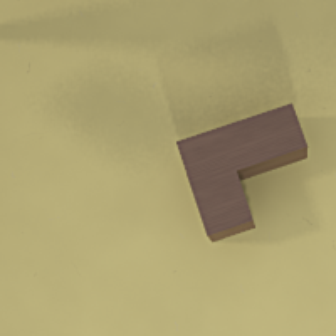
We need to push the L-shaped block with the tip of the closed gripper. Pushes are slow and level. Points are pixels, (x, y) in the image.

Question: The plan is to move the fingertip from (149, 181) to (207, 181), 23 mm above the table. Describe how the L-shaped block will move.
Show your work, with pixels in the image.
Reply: In the image, it goes mostly right.
The center of mass is at (237, 167).
The push's line passes below the center of mass.
Pushing right, below the center of mass, turns it counterclockwise.
Answer: It slides, and turns counterclockwise by about 10° (seen from above).
